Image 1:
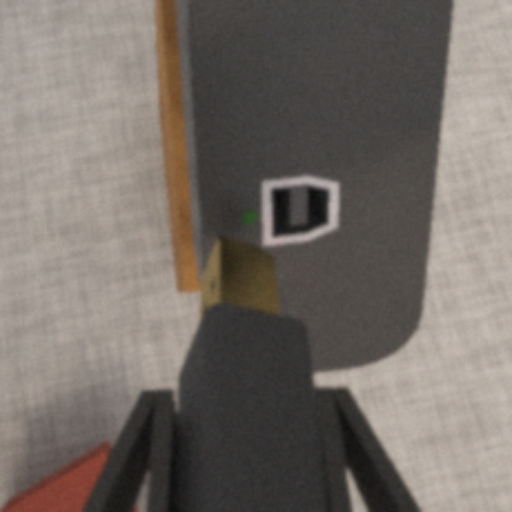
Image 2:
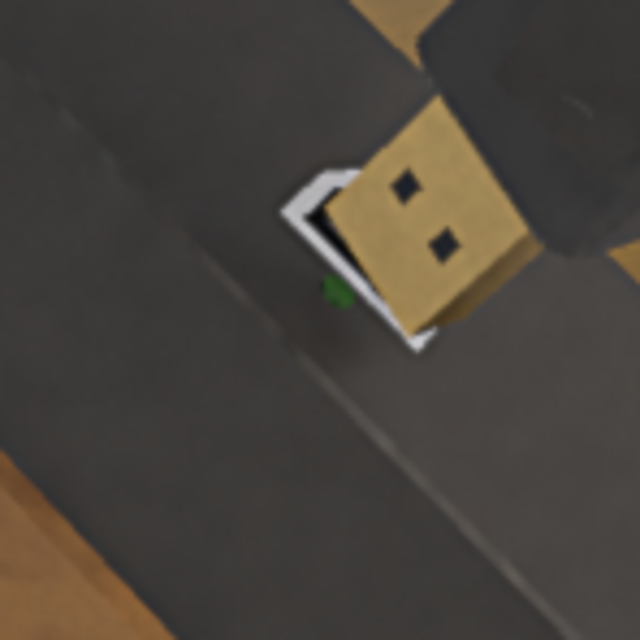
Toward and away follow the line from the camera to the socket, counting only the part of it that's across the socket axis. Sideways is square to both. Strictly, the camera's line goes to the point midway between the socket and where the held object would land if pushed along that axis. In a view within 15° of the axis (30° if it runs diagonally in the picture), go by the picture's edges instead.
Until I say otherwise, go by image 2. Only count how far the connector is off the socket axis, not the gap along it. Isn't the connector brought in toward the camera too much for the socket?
Yes

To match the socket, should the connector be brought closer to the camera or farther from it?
Farther

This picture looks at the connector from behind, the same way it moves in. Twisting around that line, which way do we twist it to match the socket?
Counterclockwise.

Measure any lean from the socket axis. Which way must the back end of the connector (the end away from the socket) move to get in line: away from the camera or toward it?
Away from the camera

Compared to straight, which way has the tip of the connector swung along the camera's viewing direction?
Away from the camera

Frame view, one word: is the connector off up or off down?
down

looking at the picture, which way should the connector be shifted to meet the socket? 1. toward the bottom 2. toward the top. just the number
2
